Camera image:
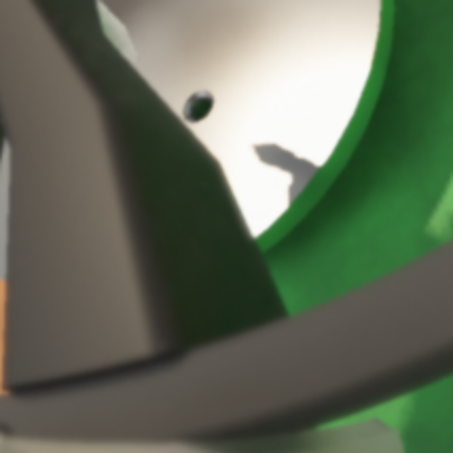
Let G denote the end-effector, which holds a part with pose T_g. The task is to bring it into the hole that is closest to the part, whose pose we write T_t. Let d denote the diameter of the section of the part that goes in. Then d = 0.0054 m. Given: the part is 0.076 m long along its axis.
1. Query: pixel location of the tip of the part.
(136, 59)
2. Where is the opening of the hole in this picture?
(198, 106)
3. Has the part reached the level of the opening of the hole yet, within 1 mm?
No
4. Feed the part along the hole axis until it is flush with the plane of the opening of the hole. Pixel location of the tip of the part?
(211, 112)
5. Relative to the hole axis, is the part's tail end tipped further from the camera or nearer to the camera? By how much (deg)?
Nearer, 2°
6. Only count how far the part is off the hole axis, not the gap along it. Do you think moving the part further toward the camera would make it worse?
Yes
